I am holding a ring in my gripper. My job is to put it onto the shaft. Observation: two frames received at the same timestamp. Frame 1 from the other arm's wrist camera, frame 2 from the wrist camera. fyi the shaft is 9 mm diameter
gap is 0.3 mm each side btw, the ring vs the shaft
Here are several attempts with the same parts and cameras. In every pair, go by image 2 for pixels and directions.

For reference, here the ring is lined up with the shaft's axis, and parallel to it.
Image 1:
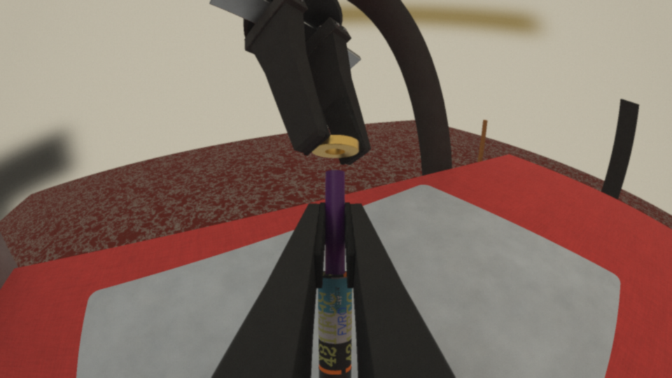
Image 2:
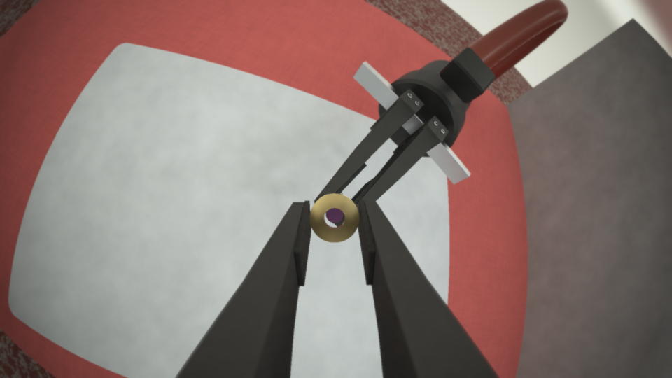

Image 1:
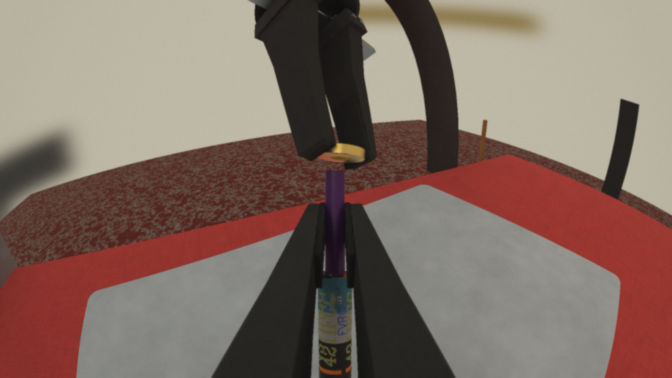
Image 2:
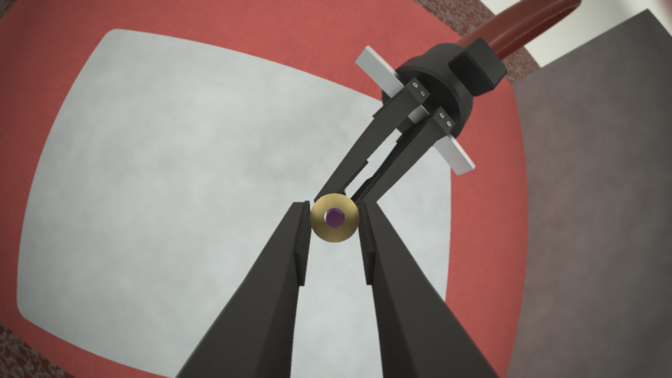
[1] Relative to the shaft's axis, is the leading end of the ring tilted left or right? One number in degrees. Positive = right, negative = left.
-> -0.2
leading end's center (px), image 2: (334, 217)

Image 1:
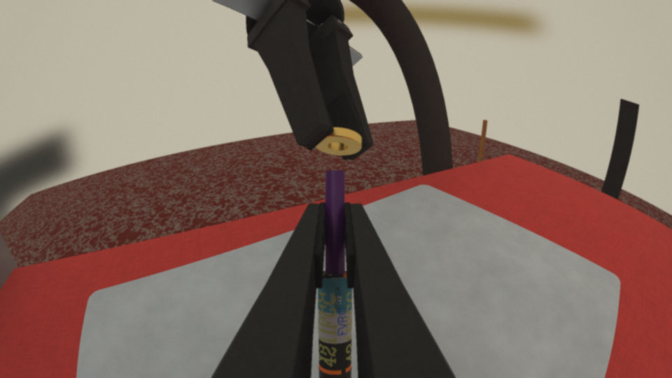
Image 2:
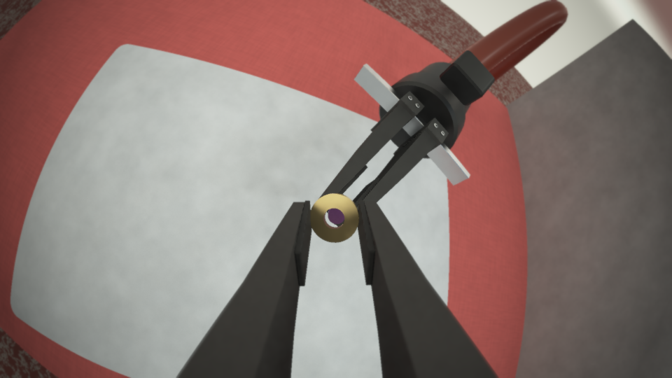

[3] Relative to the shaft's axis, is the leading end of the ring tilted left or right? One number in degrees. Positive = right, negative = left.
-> +7.5
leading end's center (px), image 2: (335, 217)

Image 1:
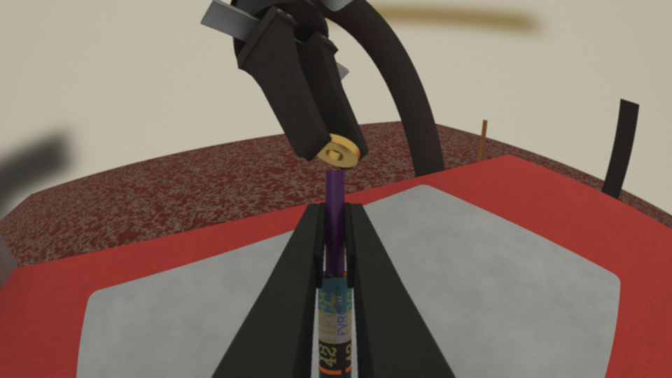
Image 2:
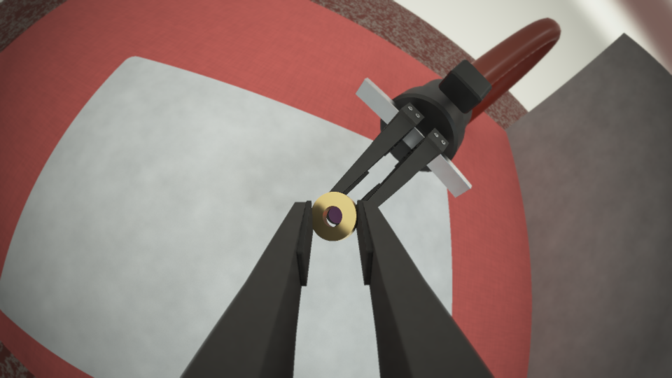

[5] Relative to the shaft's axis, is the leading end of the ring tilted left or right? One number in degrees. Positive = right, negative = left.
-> +22.1
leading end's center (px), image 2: (335, 216)

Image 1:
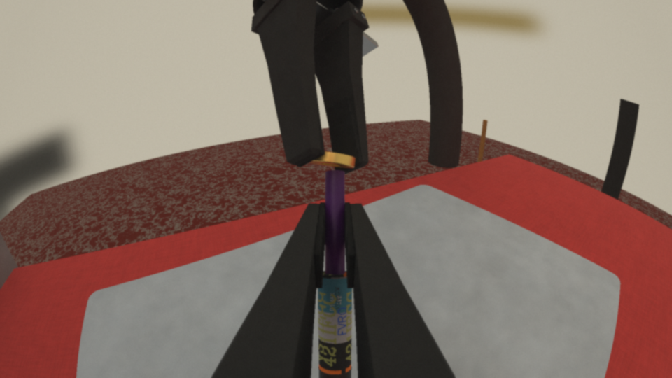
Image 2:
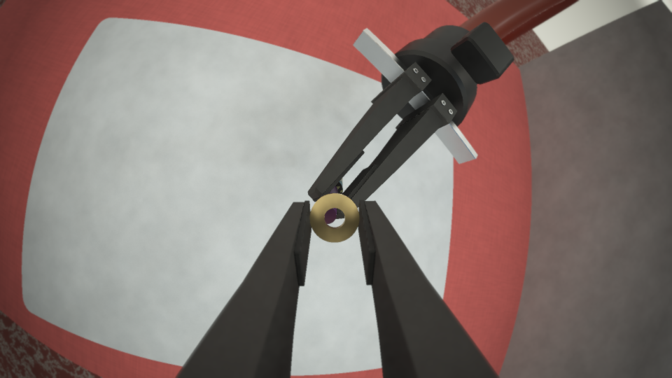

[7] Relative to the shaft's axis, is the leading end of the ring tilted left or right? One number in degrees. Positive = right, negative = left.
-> 0.0
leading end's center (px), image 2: (334, 217)

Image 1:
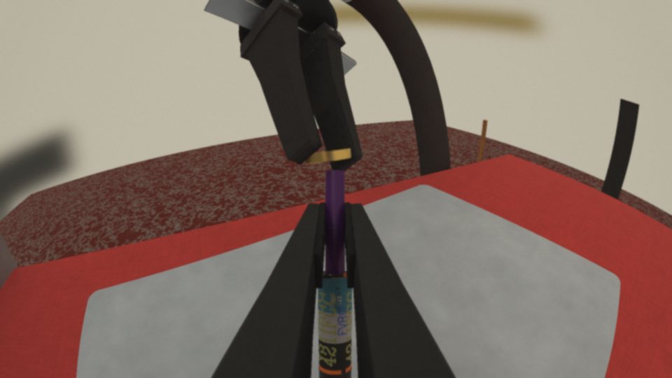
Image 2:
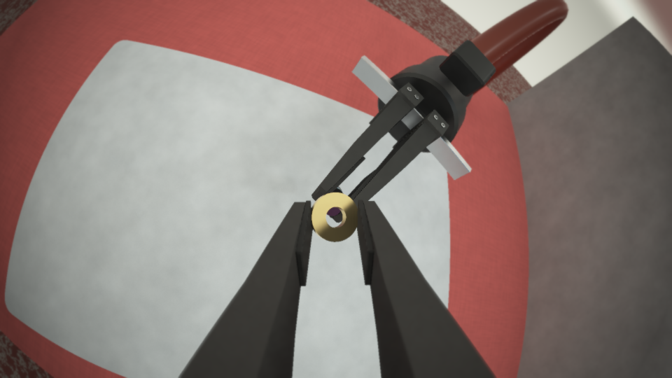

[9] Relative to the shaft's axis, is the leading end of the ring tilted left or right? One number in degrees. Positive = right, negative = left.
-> -18.5
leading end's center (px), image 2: (333, 217)
